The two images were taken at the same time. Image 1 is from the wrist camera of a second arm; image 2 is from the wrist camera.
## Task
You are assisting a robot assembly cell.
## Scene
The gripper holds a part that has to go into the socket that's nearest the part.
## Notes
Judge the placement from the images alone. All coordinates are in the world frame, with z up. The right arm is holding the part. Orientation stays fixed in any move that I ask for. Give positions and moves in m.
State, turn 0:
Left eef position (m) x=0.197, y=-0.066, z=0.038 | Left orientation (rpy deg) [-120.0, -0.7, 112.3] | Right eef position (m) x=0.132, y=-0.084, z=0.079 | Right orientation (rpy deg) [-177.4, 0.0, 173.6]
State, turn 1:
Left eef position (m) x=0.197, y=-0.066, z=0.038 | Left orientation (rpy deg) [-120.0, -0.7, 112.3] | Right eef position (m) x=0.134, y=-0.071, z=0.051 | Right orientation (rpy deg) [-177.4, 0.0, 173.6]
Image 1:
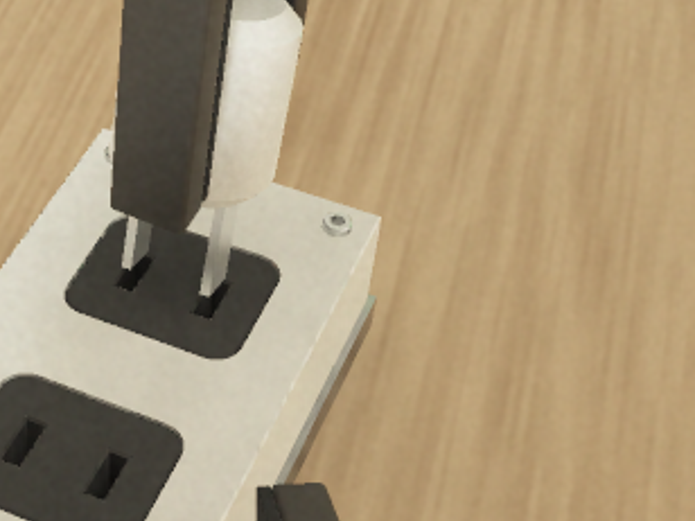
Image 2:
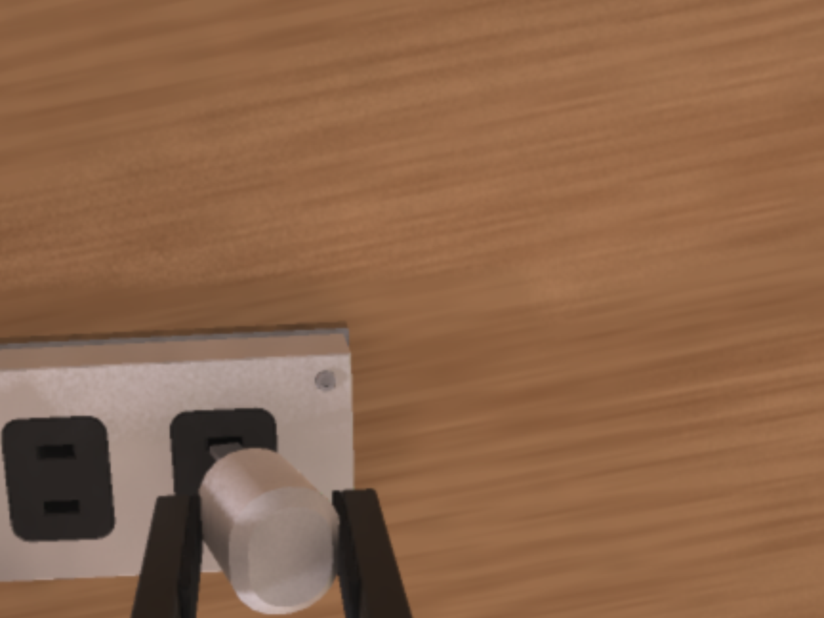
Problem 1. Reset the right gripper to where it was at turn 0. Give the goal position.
x=0.132, y=-0.084, z=0.079
